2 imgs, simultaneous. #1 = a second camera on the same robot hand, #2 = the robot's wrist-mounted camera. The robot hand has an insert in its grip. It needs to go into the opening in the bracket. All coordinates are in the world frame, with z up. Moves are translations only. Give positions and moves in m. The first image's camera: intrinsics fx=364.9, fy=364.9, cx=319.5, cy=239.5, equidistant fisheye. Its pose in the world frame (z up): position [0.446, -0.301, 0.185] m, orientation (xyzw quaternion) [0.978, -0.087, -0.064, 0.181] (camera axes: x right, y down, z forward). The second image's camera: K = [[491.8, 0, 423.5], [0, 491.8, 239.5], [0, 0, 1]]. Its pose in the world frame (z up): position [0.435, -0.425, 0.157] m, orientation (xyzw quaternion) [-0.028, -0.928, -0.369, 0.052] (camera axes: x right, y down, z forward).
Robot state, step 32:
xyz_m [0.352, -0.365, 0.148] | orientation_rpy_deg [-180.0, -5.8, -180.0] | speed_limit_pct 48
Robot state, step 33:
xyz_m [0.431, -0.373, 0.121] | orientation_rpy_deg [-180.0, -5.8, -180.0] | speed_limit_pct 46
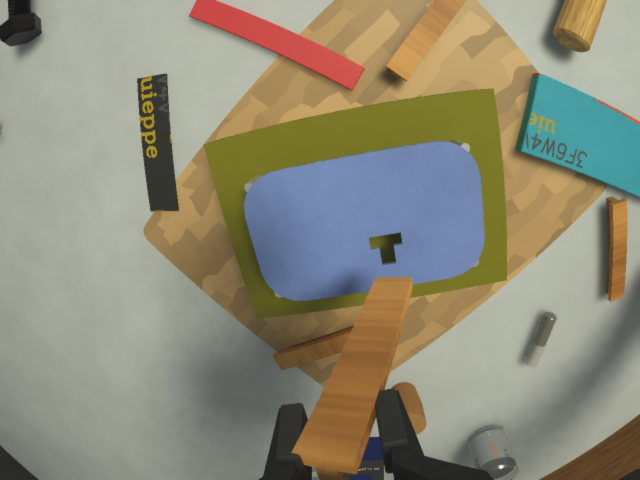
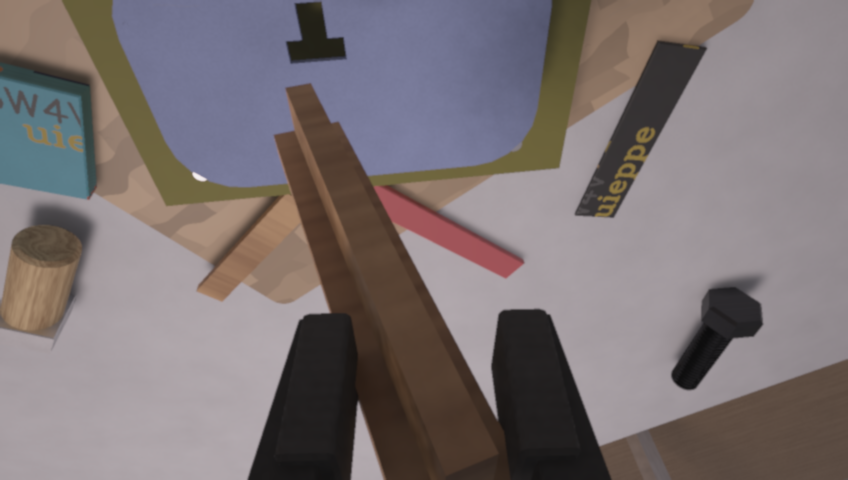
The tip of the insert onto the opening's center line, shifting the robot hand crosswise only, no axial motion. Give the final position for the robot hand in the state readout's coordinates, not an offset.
[0.431, -0.374, 0.121]

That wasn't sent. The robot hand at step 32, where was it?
[0.352, -0.365, 0.148]

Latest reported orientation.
[-180.0, -5.8, -180.0]

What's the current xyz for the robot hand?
[0.431, -0.373, 0.121]
